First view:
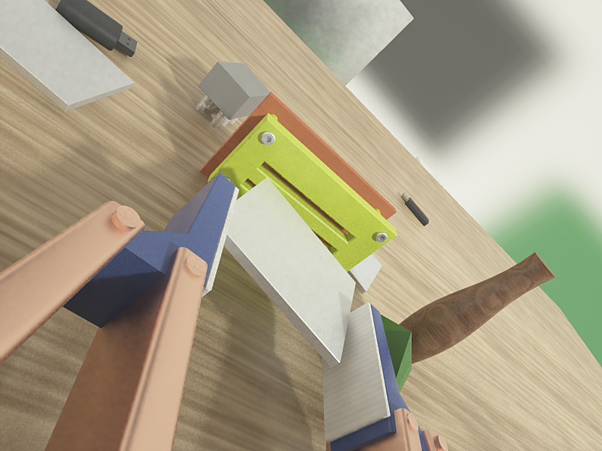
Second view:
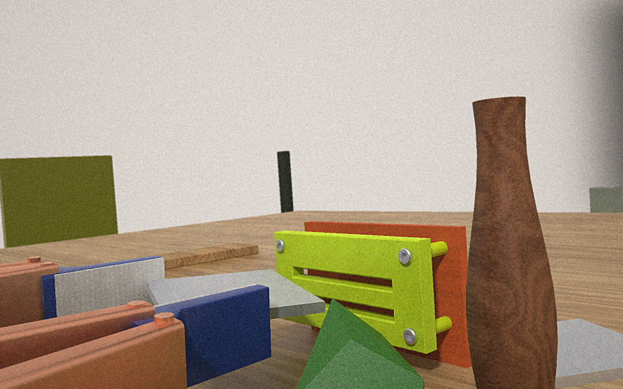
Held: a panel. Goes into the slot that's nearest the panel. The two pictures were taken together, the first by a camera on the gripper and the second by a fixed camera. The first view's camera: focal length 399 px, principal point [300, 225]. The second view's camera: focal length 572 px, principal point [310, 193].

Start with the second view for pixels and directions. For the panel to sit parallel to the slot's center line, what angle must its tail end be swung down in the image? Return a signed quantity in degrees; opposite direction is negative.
+7
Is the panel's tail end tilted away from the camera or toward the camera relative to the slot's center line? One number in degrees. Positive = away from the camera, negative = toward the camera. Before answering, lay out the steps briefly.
If it were straight, the panel would be seen about 52° from end-on
It's seen about 70° from end-on
Its tail end leans 70 - 52 = 18° away from the camera, so its leading end points toward the camera
=> +18
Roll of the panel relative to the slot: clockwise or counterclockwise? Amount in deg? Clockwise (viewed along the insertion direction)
Clockwise, 4 deg
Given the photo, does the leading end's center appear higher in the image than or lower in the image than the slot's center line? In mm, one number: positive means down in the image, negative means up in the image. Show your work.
Leading end at [295, 288], slot at [336, 278]
Gap along the axis ≈ 21.3 mm
Pushed straight in, it lands at [336, 278]
Its miss has a component of 0.1 px up in the image
Scale that way ≈ 2.56 px/mm
Offset = 0.1 / 2.56 = 0.0 mm
=> 0.0
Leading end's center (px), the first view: [309, 233]
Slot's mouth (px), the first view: [308, 205]
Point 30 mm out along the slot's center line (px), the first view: [309, 246]
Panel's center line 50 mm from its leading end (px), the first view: [274, 295]
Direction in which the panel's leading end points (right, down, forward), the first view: [0.22, -0.34, 0.92]
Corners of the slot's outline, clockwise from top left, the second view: [291, 267], [390, 280], [391, 291], [292, 276]
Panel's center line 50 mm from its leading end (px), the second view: [156, 303]
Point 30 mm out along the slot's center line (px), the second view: [276, 292]
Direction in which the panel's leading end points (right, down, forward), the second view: [0.93, -0.04, 0.38]
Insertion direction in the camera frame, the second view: [0.75, -0.07, 0.65]
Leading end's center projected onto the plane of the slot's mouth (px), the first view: [308, 205]
